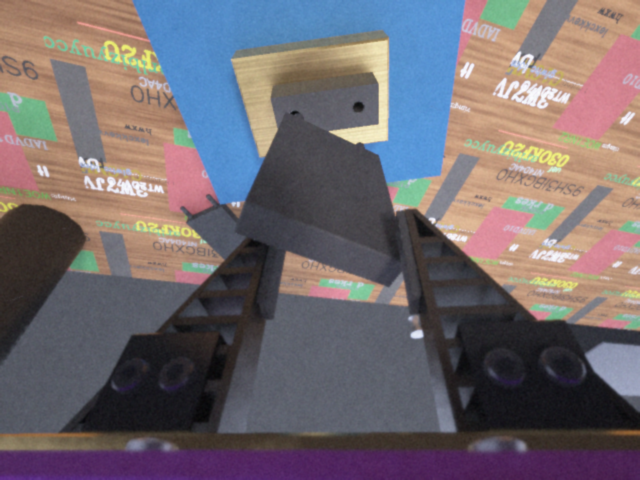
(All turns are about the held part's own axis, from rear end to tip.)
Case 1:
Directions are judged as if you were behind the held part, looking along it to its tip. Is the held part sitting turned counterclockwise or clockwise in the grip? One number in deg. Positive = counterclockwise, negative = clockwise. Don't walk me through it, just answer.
-30.8
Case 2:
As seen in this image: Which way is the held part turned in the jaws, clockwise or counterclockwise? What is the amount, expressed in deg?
Clockwise, 30.8 deg
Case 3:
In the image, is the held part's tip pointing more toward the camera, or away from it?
Away
